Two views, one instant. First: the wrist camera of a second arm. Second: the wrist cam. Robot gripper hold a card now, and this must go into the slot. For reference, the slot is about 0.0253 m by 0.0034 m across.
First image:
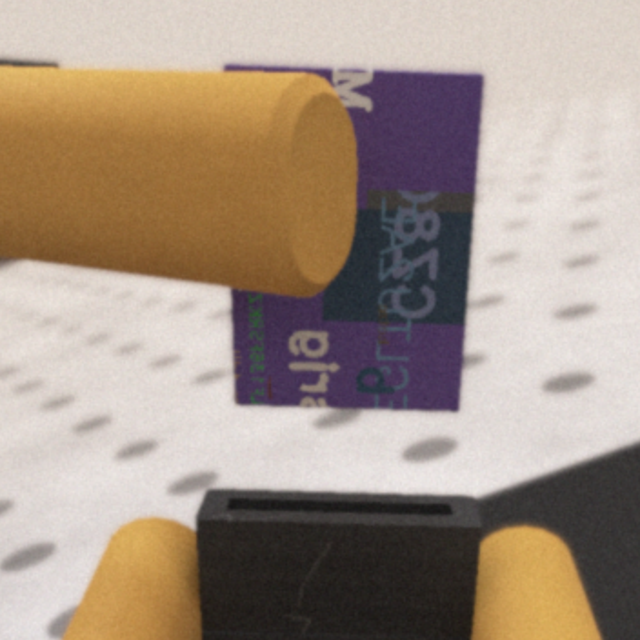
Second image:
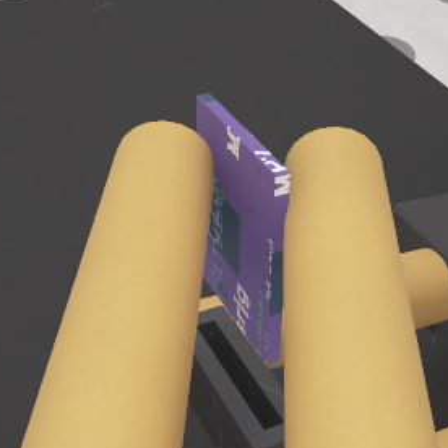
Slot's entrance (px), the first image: [340, 506]
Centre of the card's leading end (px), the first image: [347, 406]
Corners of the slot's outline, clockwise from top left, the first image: [229, 498], [450, 504], [453, 515], [225, 509]
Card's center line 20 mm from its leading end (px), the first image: [351, 207]
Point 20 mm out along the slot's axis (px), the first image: [343, 327]
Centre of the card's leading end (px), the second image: [236, 313]
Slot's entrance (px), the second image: [237, 371]
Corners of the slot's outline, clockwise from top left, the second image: [195, 325], [214, 319], [284, 422], [264, 430]
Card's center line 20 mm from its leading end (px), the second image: [238, 205]
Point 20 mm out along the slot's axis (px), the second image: [239, 272]
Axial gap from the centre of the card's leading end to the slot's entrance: 11.6 mm
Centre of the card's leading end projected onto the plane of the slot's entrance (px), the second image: [235, 368]
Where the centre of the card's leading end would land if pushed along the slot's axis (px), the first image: [345, 506]

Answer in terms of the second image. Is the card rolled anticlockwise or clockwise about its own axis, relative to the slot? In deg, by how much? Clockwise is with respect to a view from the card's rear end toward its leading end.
0 degrees

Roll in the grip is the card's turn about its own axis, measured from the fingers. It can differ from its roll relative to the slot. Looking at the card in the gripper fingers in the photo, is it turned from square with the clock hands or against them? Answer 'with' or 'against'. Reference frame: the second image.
against

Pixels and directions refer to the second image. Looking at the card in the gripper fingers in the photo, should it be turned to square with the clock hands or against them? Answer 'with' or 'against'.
with
